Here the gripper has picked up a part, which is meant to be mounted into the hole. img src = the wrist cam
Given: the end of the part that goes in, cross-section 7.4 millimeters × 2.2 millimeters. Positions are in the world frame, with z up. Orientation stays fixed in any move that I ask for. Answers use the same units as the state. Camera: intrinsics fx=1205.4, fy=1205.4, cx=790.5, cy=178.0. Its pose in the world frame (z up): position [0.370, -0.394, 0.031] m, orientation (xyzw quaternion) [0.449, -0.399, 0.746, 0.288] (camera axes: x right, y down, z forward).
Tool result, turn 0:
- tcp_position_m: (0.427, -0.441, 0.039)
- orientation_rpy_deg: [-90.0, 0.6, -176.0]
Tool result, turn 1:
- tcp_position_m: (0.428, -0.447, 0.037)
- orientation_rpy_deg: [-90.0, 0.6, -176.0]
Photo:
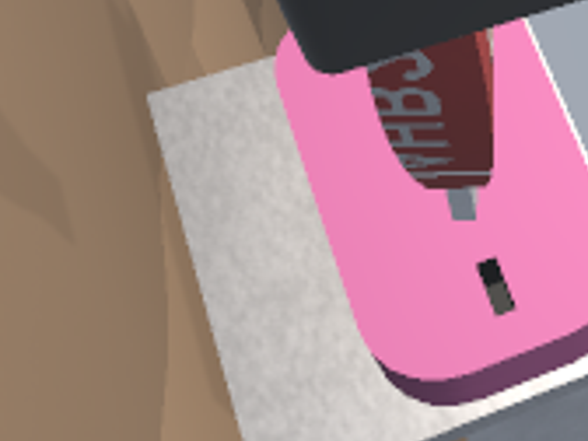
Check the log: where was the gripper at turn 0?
(0.427, -0.441, 0.039)

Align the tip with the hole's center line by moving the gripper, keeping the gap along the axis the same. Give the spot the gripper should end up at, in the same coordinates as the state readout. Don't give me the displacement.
(0.433, -0.447, 0.037)
